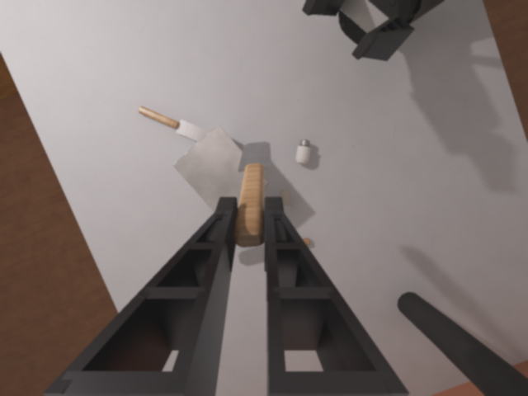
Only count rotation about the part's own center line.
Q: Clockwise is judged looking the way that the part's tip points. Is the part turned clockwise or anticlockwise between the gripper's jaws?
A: anticlockwise
